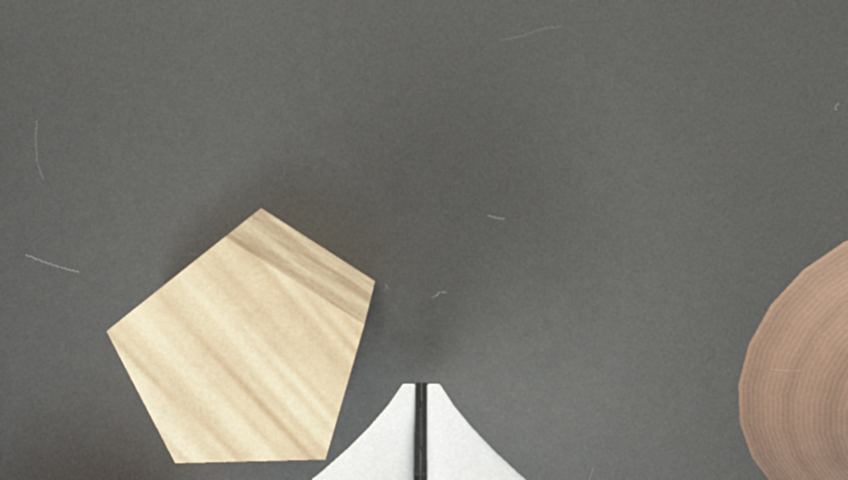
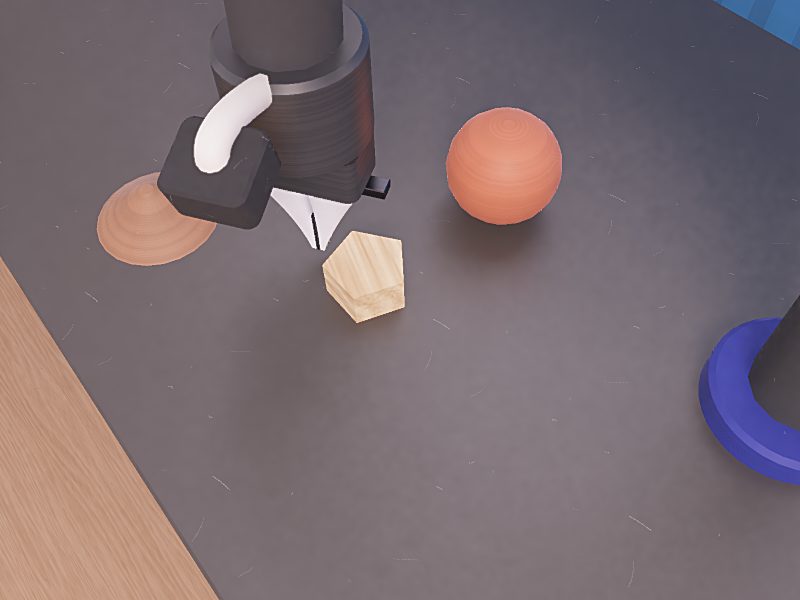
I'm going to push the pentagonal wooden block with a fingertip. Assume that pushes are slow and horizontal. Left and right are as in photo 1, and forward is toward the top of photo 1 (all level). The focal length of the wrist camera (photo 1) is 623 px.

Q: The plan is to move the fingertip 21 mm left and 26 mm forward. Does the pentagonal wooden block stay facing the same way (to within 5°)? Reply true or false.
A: false
